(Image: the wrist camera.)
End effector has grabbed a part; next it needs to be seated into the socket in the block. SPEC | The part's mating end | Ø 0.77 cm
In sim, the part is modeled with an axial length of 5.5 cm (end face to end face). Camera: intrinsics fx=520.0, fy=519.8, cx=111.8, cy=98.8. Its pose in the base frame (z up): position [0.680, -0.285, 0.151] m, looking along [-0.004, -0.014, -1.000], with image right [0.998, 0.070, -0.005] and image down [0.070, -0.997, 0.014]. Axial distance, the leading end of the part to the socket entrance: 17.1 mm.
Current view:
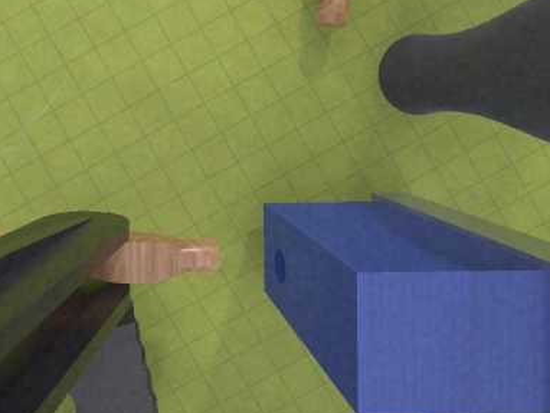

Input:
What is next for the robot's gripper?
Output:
Move the part 3 mm toward the bottom of the picture and 7 mm further from the camera. Then guide it straight in.
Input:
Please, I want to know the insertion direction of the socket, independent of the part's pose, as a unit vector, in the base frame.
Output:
[1.00, 0.09, 0.00]
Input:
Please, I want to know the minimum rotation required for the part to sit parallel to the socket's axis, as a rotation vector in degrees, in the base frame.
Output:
[0, 0, 0]
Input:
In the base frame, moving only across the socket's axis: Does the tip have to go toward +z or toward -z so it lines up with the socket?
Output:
-z
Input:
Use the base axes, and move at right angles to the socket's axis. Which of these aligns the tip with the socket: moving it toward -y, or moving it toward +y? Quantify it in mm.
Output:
5 mm -y
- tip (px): [216, 254]
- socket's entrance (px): [279, 266]
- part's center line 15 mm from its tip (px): [154, 256]
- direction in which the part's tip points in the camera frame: [1.00, -0.02, -0.01]
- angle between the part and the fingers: 71°
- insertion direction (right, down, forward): [1.00, -0.02, -0.01]
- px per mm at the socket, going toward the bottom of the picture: 4.2
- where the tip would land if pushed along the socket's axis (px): [286, 254]
